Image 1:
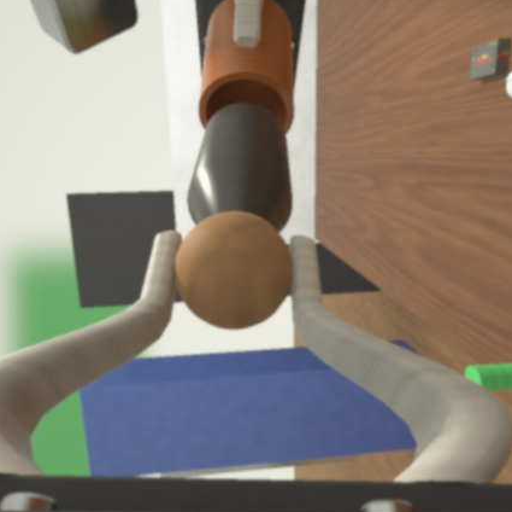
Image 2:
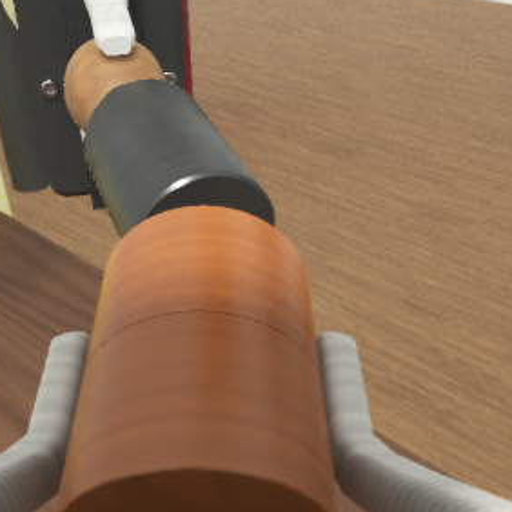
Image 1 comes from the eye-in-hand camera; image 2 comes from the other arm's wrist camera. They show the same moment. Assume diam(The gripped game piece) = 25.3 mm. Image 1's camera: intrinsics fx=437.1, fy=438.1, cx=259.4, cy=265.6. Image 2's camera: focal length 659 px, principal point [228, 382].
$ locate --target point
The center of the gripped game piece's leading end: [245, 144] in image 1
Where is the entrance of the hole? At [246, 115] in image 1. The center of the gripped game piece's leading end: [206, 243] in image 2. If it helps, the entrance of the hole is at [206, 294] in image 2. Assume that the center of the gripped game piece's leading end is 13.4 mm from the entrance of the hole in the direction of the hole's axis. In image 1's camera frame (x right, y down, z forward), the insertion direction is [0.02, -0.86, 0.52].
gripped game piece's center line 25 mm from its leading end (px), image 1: [241, 183]
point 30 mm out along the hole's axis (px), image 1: [242, 187]
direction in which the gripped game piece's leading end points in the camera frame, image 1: [0.01, -0.62, 0.79]
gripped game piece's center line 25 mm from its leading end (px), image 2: [162, 170]
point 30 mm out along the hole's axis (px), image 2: [210, 189]
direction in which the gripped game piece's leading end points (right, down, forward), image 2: [0.35, 0.69, -0.63]
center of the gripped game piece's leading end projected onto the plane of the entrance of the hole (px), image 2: [204, 295]
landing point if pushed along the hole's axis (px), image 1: [246, 114]
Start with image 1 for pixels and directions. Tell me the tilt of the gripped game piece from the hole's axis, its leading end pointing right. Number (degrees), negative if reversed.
1.0
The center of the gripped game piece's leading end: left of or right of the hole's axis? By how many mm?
0.1 mm right
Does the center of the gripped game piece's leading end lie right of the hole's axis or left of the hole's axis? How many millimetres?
0.1 mm right
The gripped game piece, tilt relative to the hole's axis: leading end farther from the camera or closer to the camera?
farther
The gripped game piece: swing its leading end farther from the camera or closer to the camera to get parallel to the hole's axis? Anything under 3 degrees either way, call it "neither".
closer
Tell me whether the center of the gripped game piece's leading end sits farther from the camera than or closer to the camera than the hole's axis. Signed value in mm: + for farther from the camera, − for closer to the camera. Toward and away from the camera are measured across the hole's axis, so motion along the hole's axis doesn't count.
-0.3
